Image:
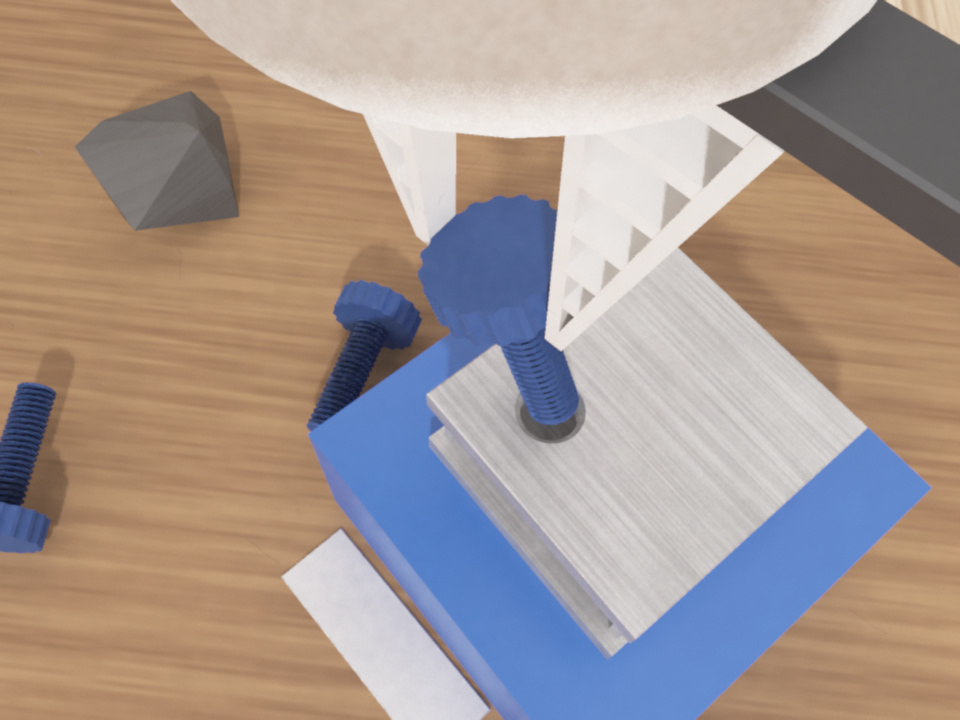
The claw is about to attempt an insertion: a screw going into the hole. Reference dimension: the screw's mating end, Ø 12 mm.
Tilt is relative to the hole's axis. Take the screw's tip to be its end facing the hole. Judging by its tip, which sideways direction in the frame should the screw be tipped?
Left
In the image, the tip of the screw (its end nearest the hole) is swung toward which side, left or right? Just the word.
right
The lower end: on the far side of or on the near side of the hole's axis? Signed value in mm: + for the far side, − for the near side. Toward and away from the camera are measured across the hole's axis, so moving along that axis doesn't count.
+0.8
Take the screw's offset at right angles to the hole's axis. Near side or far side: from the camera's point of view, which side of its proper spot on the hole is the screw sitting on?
Far side
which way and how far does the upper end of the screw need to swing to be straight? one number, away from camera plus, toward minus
-6°
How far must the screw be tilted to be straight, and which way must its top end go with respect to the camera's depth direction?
6 degrees, top end toward the camera
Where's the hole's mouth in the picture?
(550, 410)
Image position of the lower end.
(553, 403)
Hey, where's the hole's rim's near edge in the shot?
(542, 437)
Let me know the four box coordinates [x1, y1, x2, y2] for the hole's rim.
[520, 382, 580, 438]
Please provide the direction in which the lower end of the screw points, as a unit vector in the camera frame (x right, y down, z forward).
[0.28, 0.58, 0.76]
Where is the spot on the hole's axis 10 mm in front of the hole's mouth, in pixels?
(555, 392)
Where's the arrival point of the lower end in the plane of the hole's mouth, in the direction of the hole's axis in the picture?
(552, 407)
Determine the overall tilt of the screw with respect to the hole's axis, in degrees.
22 deg
